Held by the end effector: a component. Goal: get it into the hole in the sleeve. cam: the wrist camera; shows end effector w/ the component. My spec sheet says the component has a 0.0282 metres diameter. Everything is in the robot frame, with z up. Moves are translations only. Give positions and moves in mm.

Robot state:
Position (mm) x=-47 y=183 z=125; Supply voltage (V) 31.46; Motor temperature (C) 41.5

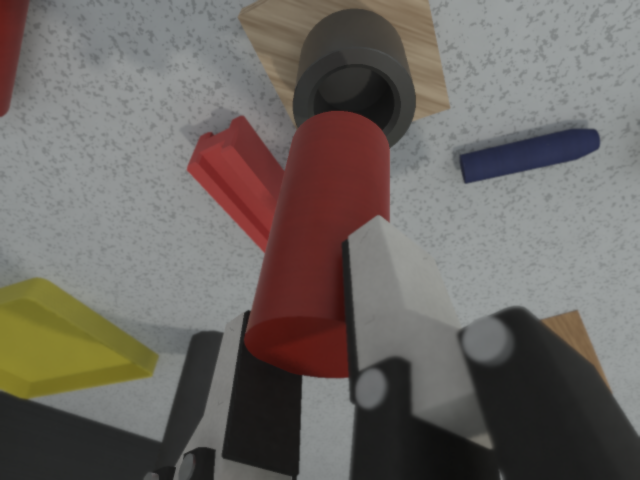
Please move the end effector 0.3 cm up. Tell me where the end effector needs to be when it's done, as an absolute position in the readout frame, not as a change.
x=-47 y=183 z=128

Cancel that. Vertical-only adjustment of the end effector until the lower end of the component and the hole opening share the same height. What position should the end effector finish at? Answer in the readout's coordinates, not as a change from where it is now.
x=-47 y=183 z=91
